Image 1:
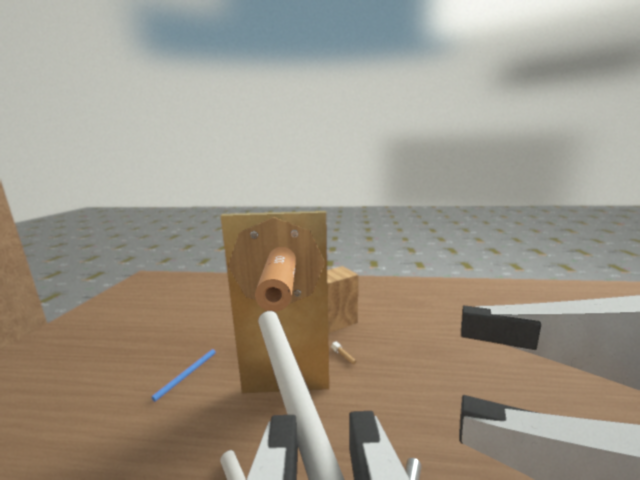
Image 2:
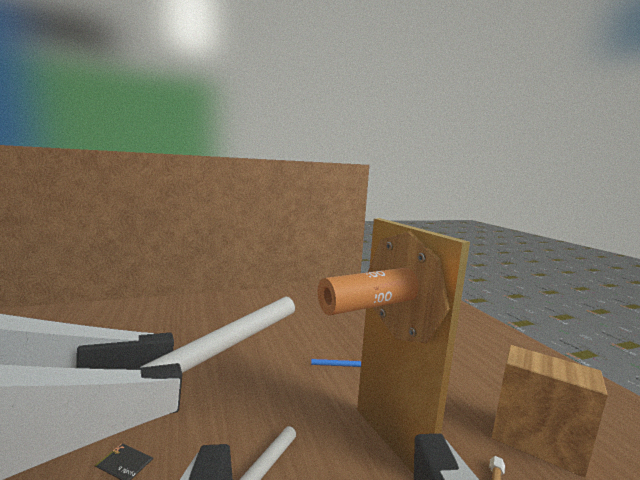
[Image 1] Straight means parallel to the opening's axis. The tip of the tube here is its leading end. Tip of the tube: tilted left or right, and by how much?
Left by 21°

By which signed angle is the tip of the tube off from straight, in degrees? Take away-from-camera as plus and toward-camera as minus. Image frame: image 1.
-2°

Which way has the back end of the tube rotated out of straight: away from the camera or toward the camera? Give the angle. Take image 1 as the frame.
Away from the camera, 2°

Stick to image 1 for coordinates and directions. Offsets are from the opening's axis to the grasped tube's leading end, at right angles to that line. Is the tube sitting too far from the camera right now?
Yes
